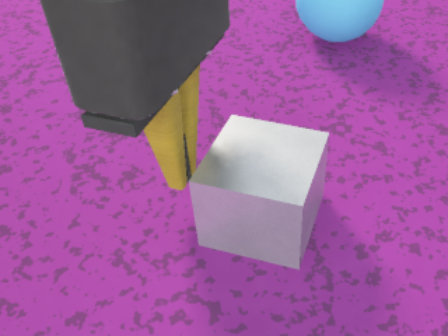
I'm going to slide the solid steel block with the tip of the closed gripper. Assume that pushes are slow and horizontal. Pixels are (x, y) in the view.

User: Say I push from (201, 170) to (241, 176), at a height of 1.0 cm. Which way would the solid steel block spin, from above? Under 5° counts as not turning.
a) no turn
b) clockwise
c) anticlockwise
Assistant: b
